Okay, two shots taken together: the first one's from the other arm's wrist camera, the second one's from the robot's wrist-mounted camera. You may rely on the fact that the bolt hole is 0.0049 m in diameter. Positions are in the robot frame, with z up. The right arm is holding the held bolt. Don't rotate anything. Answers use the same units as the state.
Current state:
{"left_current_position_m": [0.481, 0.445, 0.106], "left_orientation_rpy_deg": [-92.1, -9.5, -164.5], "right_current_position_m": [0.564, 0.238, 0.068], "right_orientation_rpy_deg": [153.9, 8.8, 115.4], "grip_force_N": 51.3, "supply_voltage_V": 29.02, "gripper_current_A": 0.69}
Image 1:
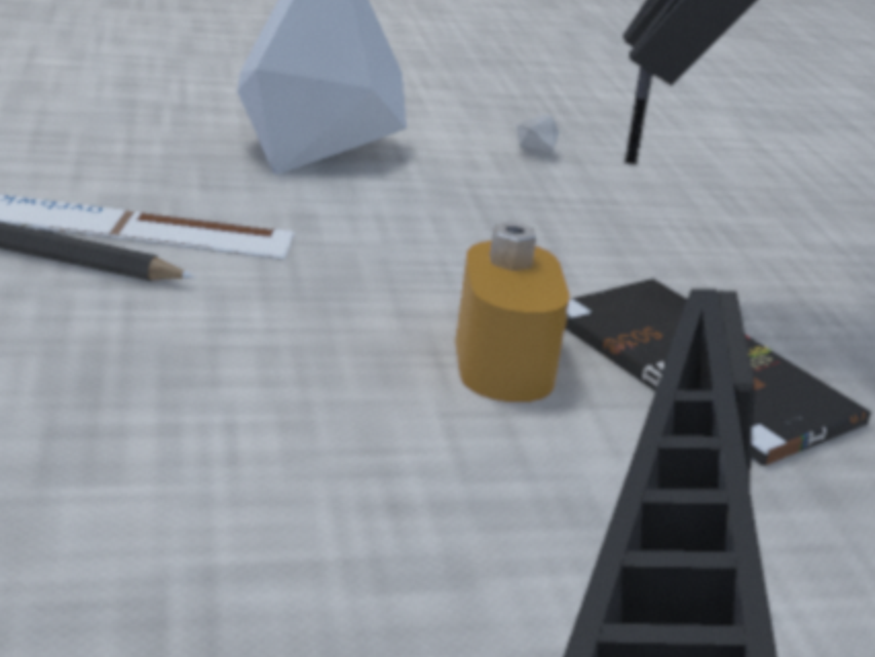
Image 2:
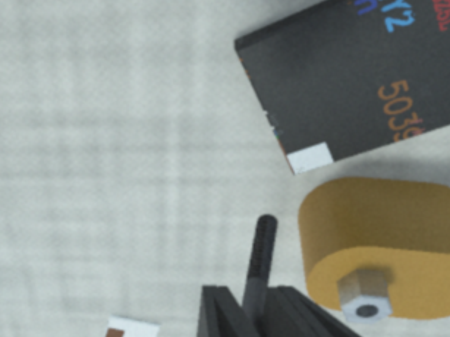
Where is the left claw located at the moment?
[0.481, 0.445, 0.106]

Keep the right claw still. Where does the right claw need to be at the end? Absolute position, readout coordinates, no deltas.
[0.564, 0.238, 0.068]
